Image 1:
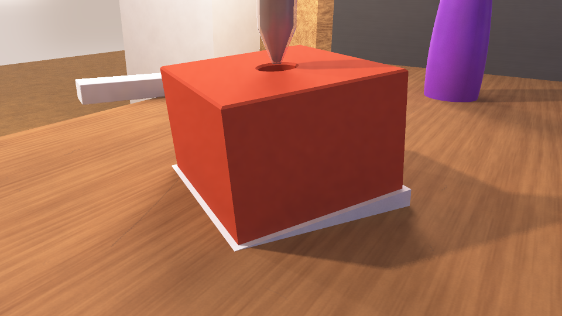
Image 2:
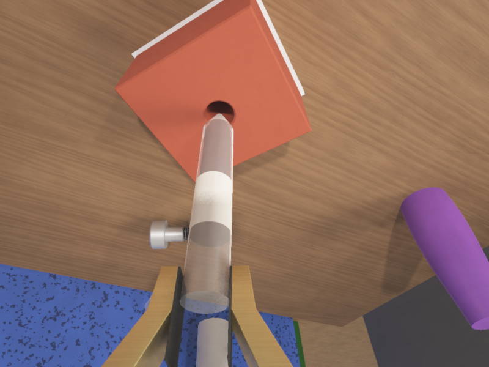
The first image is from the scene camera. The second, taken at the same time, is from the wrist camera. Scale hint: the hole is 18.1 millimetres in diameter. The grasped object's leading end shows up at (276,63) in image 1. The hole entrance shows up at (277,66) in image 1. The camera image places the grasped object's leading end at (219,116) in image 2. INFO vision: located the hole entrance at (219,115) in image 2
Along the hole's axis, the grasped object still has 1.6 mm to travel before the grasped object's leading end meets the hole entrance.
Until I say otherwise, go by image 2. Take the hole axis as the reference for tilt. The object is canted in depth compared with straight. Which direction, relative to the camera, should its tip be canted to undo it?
Away from the camera
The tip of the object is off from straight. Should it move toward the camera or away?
away
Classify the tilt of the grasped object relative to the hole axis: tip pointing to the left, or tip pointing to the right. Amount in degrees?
0.8° left
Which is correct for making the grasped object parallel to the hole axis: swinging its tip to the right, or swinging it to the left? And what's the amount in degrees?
0.8° right
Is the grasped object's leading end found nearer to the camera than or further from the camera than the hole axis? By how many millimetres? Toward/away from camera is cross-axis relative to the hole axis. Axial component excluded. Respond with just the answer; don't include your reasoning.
0.0 mm
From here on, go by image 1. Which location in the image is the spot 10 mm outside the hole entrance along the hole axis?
(275,44)
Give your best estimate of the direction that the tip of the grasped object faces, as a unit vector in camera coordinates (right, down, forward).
[0.00, 0.92, 0.40]
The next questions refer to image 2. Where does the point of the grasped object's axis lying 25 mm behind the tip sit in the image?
(217,141)
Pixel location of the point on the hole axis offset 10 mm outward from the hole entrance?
(218,123)
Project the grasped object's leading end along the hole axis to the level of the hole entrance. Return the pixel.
(219,115)
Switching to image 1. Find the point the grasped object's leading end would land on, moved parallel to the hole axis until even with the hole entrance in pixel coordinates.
(276,66)
